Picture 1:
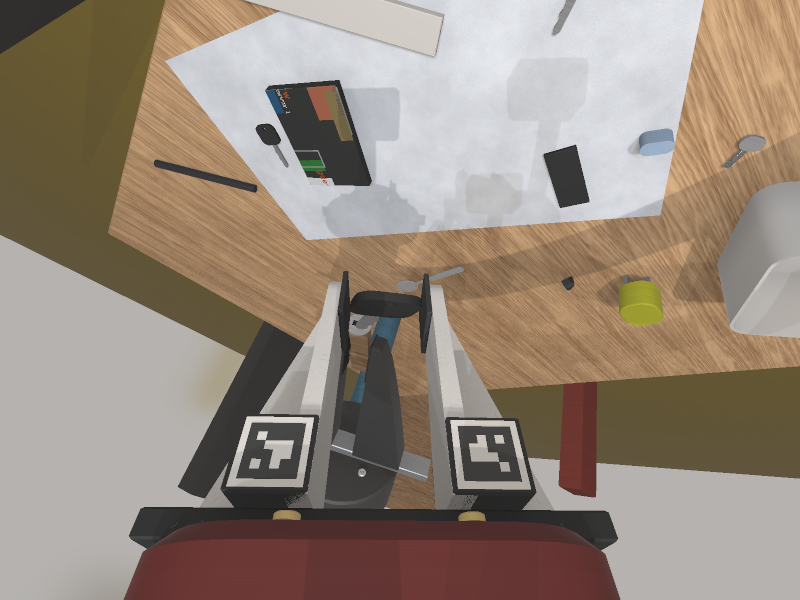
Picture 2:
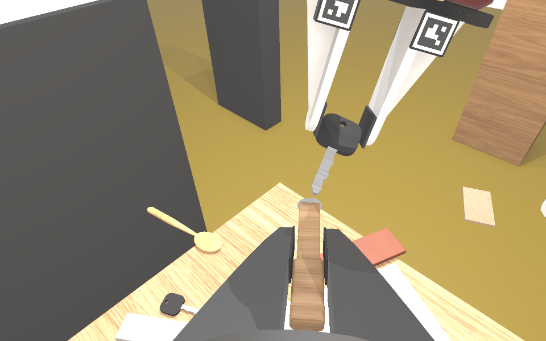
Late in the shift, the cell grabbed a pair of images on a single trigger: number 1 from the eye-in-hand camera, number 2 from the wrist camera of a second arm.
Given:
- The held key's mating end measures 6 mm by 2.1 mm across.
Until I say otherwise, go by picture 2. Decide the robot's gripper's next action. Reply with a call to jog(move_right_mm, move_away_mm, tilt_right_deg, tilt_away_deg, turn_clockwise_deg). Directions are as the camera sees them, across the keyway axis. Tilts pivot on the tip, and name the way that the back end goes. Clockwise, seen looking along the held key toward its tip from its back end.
jog(-2.4, 3.2, -18, 9, 17)
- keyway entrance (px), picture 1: (359, 324)
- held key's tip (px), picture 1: (361, 327)
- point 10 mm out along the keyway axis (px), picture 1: (358, 314)
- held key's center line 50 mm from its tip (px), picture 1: (390, 300)
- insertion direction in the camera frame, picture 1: [-0.05, 0.49, 0.87]
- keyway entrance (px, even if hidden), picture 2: (309, 206)
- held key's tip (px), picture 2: (314, 194)
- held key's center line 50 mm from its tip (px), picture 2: (342, 125)
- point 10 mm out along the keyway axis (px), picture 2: (310, 191)
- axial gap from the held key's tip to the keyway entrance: 5 mm
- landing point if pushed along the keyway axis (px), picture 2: (314, 201)
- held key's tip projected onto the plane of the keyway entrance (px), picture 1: (361, 331)
